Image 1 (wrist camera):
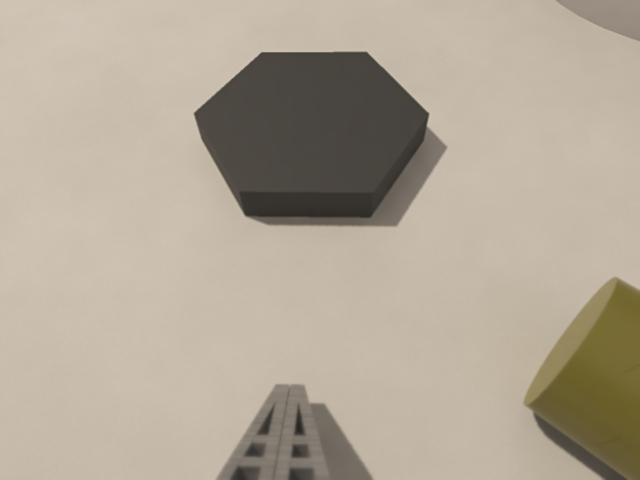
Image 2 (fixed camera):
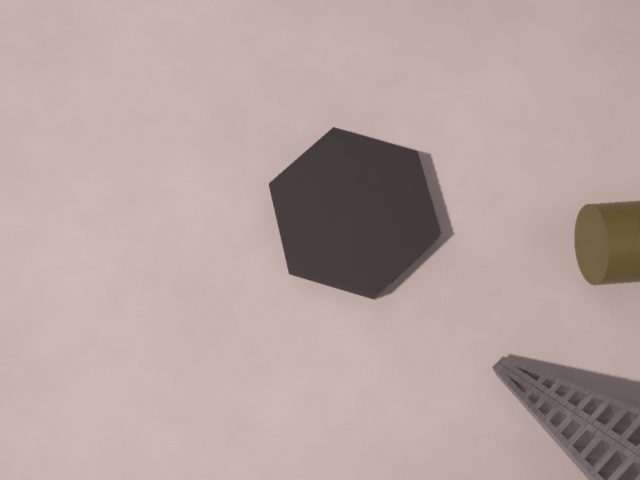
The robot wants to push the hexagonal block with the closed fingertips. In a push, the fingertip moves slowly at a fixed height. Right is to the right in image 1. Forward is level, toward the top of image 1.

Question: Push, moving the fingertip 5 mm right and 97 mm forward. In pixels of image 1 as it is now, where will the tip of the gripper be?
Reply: (314, 117)

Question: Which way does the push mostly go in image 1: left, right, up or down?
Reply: up

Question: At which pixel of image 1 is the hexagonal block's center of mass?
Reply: (311, 127)

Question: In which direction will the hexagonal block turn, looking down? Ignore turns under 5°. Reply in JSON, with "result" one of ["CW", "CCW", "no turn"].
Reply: {"result": "no turn"}

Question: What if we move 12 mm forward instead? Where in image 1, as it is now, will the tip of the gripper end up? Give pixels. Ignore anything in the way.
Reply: (292, 348)

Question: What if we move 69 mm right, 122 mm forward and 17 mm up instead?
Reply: (496, 27)

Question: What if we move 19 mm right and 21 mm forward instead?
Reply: (364, 314)
